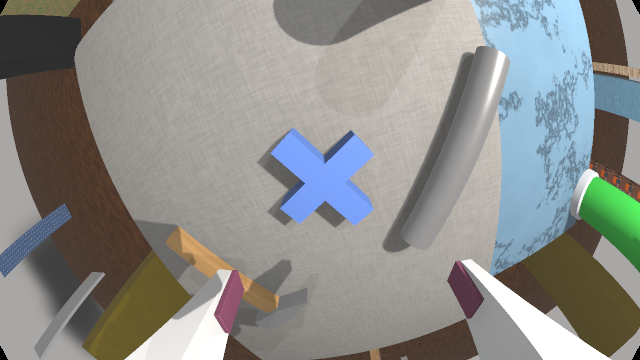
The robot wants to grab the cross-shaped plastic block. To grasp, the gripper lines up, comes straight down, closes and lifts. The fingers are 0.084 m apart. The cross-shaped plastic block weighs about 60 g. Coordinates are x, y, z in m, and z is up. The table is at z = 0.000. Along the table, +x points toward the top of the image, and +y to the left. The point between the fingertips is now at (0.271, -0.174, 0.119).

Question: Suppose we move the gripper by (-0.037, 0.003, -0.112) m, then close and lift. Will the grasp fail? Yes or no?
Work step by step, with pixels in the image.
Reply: Open fingertips: (282, 213) and (377, 212)
Their height above the table: 0.007 m
Way in: clear.
The fingers overlap it by 0.015 m from their tips.
They meet a corner or a slope.
That's too steep for friction to hold.
Answer: Yes
